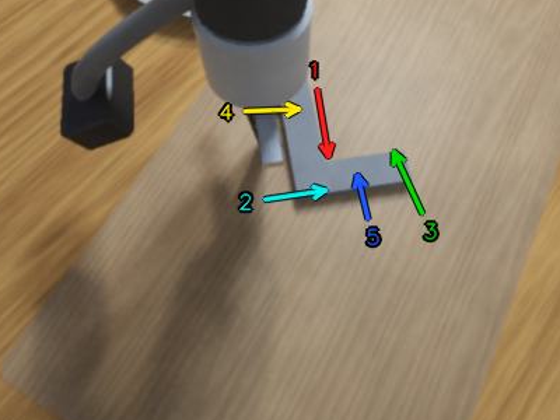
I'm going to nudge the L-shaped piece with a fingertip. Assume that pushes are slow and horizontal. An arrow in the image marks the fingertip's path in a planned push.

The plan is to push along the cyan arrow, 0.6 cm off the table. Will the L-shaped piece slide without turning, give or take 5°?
No
